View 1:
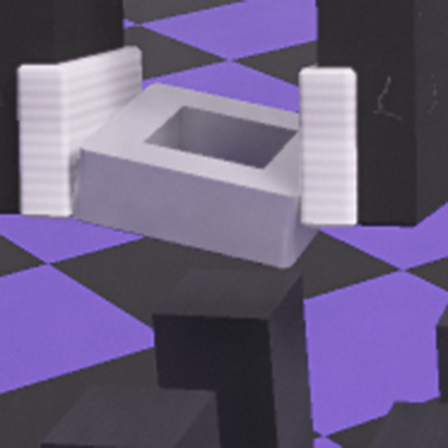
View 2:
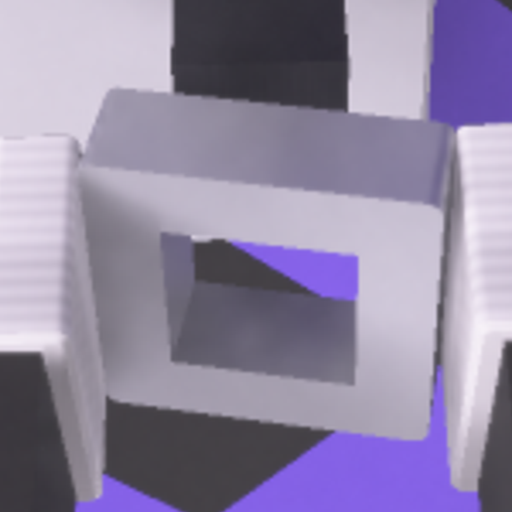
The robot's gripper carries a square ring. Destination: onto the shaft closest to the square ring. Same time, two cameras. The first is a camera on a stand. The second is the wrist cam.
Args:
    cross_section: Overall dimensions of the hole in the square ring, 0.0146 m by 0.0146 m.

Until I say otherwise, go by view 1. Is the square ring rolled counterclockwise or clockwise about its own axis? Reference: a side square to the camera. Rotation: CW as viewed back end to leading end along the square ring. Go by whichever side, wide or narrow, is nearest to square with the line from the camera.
clockwise
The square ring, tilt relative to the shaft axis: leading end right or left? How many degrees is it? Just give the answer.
11° left
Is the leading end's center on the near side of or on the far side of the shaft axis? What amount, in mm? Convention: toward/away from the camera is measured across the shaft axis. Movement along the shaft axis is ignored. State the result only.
1.5 mm to the far side
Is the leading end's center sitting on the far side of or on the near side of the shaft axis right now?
far side
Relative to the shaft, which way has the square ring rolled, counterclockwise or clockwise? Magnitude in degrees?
0°
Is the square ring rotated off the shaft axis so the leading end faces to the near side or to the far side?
far side
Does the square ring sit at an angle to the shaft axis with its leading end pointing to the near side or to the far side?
far side
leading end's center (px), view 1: (213, 206)
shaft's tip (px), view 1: (228, 293)
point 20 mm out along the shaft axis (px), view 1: (214, 131)
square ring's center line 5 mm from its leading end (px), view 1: (218, 166)
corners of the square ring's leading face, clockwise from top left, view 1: (67, 220), (146, 148), (348, 193), (288, 271)
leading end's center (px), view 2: (281, 228)
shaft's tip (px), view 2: (262, 130)
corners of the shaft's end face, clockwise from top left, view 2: (170, 65), (349, 61), (347, 190), (180, 194)
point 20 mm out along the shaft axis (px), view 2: (266, 309)
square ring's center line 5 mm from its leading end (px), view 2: (269, 274)
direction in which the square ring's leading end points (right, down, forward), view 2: [0.18, -0.71, 0.68]
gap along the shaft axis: 10.4 mm
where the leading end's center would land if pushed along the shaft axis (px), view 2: (278, 139)
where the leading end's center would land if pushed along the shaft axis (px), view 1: (220, 289)
